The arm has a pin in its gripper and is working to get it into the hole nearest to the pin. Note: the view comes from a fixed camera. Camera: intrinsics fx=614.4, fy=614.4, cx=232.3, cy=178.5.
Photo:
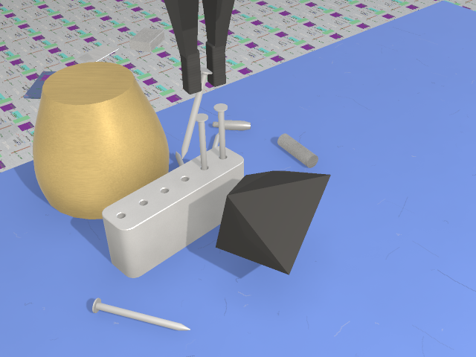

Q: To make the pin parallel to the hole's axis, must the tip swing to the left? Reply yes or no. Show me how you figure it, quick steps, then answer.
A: Tip at [182, 158]
50 mm back along its center line: [198, 96]
If it were straight, that would be at [176, 99]
The difference has a component of 22.1 px to the right
At about 1.43 px/mm, that's 22.1 / 1.43 = 15.5 mm
Its top leans asin(15.5 / 50) = 18° that way, so its tip points to the left
So: No

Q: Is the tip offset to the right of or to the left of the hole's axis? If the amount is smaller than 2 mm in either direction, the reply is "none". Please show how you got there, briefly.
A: Tip at [182, 158], hole at [184, 178]
Gap along the axis ≈ 18.8 mm
Pushed straight in, it lands at [184, 179]
Its miss has a component of 0.9 px to the left
Scale that way ≈ 1.32 px/mm
Offset = 0.9 / 1.32 = 0.7 mm
So: none

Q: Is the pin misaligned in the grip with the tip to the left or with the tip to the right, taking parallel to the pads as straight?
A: Left

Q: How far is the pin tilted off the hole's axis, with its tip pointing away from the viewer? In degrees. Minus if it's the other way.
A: -9
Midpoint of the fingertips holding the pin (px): [204, 86]
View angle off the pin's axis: 66°
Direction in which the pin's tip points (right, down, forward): [-0.27, 0.87, 0.42]
